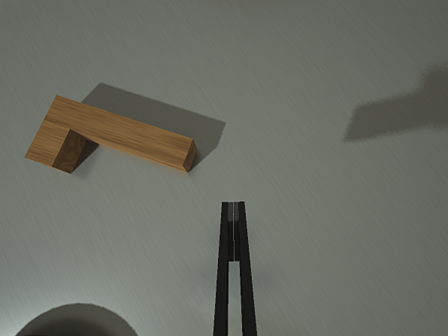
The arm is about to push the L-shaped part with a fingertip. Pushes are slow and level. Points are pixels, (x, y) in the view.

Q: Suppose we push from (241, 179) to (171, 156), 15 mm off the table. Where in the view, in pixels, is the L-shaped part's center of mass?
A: (110, 137)

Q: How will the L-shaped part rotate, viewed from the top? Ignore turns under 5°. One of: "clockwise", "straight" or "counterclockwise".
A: straight
